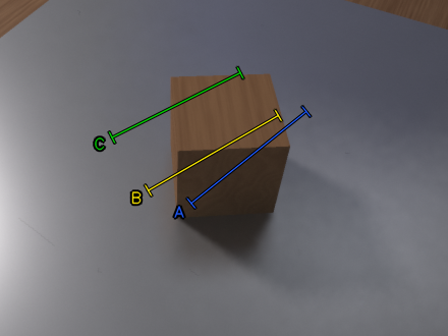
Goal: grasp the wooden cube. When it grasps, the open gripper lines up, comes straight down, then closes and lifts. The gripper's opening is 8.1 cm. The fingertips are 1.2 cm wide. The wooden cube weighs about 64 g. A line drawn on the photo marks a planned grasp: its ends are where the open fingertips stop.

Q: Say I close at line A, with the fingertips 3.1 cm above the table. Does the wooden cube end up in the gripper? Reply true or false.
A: false
